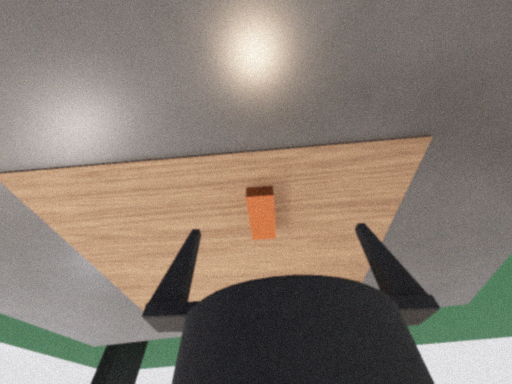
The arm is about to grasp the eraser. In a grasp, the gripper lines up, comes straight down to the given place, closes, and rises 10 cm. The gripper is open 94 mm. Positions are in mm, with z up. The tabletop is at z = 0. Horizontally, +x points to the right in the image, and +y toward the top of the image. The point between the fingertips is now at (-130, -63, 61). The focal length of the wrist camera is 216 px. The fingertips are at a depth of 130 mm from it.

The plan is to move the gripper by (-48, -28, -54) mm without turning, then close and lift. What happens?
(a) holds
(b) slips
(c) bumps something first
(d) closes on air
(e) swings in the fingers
c
